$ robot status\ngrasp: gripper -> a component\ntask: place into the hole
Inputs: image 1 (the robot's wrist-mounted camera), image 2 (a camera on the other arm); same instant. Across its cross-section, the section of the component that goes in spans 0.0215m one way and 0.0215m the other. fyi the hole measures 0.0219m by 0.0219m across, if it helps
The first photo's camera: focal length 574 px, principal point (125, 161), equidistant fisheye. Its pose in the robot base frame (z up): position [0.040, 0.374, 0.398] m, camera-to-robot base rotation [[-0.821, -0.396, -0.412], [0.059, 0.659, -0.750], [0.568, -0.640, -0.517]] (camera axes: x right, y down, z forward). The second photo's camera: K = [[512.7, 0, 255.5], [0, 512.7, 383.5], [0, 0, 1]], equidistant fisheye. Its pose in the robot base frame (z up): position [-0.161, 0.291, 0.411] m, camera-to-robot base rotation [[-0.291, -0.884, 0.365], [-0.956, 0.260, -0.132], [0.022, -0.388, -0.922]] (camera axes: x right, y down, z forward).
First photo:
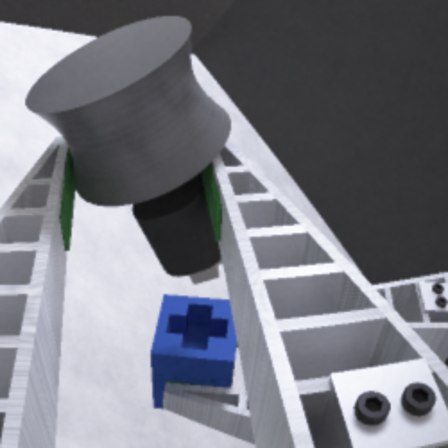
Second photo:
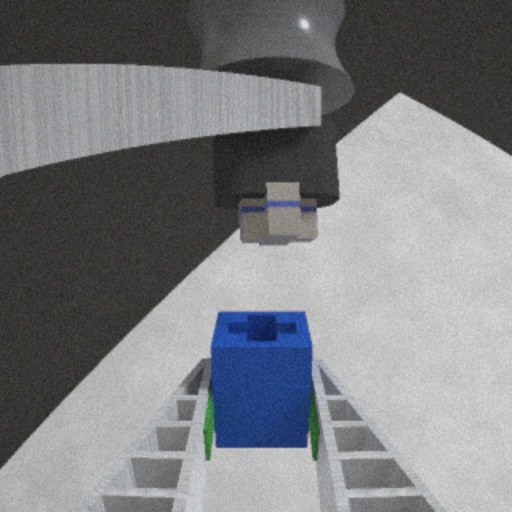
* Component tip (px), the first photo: (205, 260)
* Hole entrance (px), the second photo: (261, 327)
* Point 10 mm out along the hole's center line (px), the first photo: (198, 307)
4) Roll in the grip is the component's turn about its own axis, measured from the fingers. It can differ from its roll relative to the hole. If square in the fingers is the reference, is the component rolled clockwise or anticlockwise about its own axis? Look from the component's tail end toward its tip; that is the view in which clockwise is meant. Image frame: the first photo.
Clockwise
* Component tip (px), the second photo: (278, 240)
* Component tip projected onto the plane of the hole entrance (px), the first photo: (203, 316)
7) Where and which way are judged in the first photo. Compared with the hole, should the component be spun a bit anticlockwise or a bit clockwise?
clockwise
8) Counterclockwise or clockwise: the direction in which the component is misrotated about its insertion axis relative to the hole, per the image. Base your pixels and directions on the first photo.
counterclockwise
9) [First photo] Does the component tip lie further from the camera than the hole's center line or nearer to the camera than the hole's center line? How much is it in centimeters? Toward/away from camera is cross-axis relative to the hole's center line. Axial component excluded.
0.48 cm further
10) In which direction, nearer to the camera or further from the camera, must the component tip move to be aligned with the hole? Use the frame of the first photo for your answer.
Nearer
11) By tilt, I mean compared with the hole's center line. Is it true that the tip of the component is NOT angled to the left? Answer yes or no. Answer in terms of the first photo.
yes
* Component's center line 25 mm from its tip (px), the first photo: (178, 204)
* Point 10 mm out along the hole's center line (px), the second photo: (261, 297)
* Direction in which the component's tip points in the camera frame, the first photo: [0.42, 0.79, 0.46]
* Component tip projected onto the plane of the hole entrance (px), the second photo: (277, 329)
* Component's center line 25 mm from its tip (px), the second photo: (274, 159)
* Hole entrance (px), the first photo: (197, 326)
